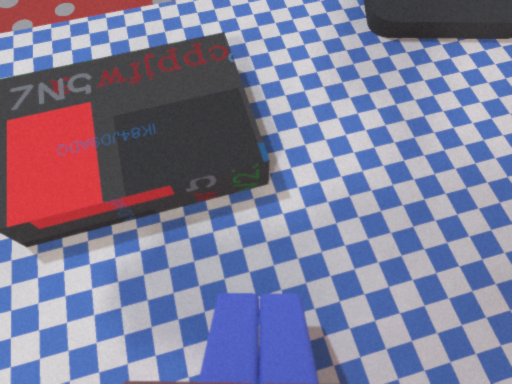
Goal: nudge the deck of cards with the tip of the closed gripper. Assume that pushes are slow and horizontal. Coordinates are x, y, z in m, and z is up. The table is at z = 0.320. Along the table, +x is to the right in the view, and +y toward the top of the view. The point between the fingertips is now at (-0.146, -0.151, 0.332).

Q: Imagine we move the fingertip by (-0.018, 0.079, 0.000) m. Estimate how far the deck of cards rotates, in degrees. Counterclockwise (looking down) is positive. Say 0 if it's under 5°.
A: 38
